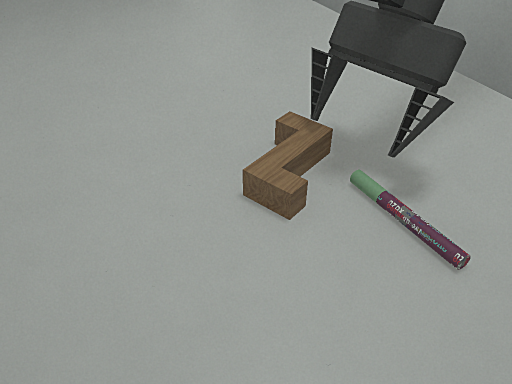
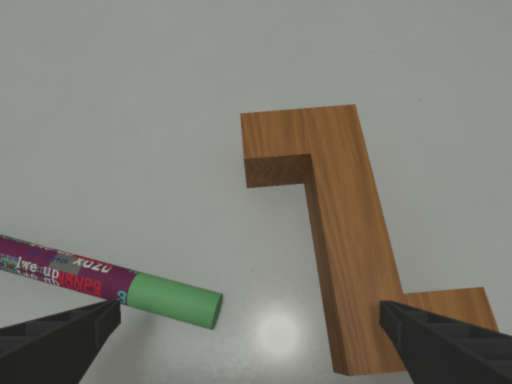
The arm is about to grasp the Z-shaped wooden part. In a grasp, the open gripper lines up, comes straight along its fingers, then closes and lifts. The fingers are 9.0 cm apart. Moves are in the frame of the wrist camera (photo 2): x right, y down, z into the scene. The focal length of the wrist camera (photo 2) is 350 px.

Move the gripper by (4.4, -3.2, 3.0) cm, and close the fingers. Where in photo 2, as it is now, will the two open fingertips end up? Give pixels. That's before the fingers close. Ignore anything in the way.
(248, 215) and (457, 214)

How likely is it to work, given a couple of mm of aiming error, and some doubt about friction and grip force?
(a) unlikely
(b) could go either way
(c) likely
b

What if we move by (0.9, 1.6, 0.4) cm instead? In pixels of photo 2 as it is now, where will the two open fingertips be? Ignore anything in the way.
(151, 351) and (400, 352)

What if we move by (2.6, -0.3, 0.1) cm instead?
(196, 302) and (454, 303)

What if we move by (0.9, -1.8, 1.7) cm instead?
(158, 251) and (386, 251)

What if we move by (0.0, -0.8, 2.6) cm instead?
(144, 270) and (357, 270)

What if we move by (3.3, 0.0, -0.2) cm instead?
(212, 313) and (477, 314)

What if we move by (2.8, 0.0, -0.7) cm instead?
(197, 318) and (472, 319)

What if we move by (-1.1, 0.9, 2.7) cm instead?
(119, 311) and (329, 311)
